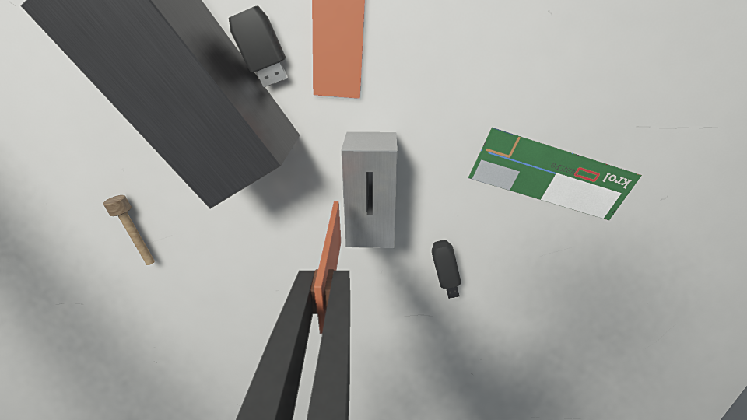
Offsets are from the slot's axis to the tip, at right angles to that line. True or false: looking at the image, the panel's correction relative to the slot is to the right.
True

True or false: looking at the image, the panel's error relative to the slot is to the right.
False

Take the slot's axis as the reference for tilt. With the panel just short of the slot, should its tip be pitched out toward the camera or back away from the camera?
Back away from the camera

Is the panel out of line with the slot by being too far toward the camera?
No

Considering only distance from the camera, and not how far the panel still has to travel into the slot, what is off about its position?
It is too far from the camera

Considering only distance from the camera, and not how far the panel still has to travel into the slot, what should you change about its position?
Move it closer to the camera
